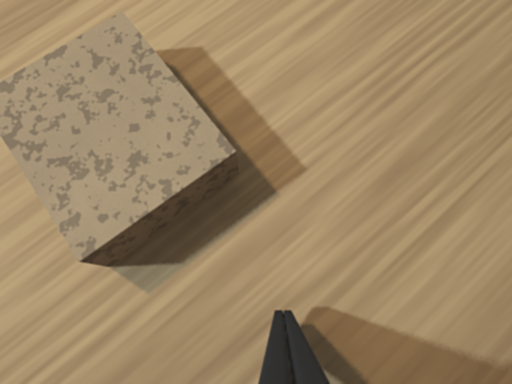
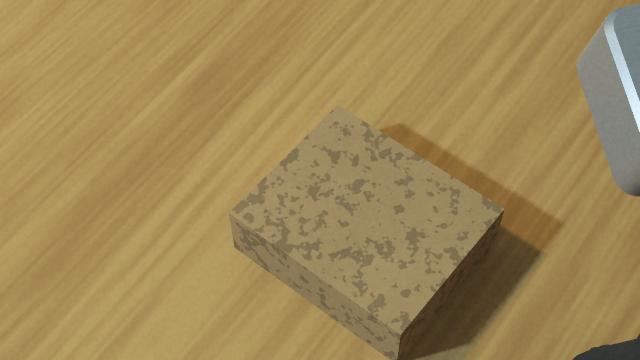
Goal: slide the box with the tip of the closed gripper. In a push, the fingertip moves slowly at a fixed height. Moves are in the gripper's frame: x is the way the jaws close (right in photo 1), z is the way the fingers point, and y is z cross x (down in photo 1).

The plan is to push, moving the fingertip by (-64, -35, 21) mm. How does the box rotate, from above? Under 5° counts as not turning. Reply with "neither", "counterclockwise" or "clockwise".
clockwise
